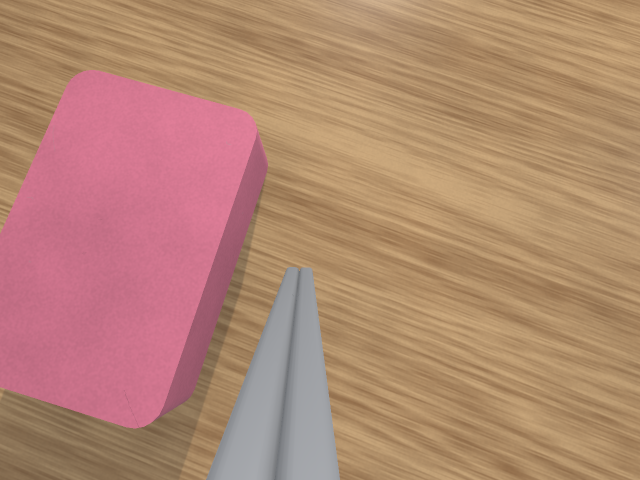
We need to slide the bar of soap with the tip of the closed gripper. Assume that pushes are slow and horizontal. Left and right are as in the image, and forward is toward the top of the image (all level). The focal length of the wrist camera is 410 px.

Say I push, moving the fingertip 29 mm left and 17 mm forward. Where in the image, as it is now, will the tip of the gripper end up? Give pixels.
(190, 218)

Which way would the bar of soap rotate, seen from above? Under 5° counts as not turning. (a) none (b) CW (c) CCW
c

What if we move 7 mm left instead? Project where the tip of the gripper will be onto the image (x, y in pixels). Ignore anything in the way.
(271, 284)
